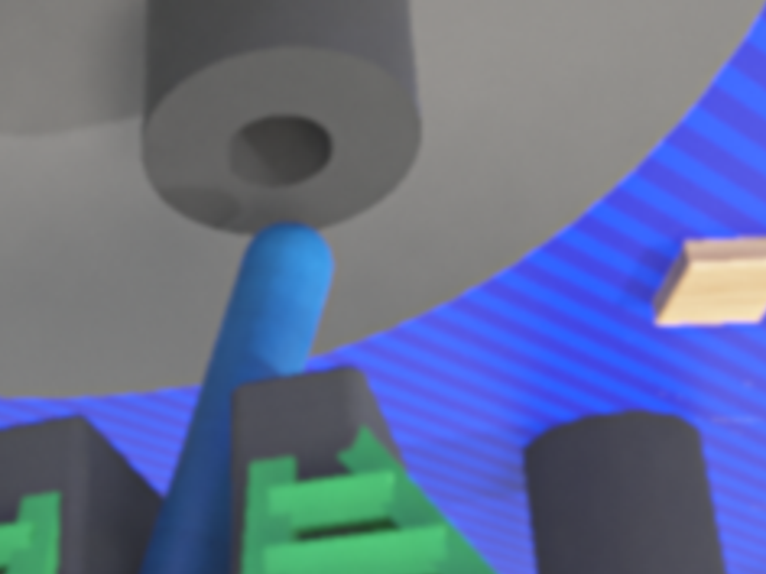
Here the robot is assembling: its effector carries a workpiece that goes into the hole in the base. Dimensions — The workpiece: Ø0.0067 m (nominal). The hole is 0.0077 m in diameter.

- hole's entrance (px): x=278, y=152
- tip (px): x=298, y=229
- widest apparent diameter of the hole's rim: 109 px
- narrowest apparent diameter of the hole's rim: 72 px
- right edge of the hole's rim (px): x=333, y=147
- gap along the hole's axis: 3.3 mm
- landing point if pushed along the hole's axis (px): x=296, y=193
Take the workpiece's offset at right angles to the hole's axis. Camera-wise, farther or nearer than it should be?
Farther
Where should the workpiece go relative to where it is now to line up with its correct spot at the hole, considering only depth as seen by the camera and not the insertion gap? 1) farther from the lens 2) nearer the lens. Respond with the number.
2
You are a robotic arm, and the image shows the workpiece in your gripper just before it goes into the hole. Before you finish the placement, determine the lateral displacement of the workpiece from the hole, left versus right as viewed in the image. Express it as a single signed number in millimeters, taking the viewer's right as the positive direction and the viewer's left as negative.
+1.2 mm
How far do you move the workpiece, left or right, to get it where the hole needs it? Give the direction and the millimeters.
1.2 mm left
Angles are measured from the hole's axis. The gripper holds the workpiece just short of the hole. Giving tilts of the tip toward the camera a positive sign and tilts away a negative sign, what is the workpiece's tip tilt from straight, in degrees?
+5°
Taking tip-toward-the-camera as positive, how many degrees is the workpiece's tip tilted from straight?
5 degrees
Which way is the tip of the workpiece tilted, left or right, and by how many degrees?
Right, 17 degrees
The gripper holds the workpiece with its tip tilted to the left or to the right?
The tip is tilted to the right.
